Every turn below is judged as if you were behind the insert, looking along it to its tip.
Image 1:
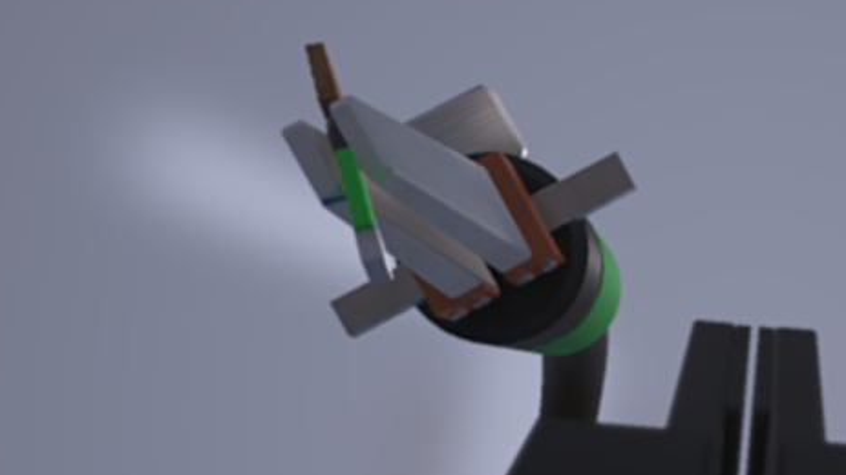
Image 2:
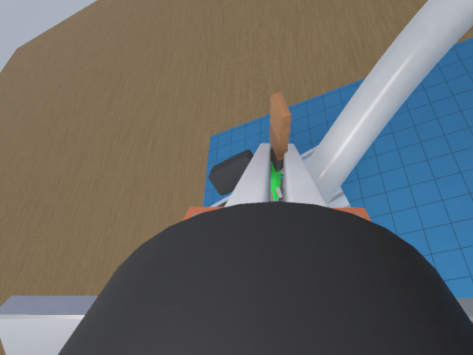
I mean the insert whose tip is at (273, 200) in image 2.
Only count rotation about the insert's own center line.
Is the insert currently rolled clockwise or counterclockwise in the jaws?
counterclockwise
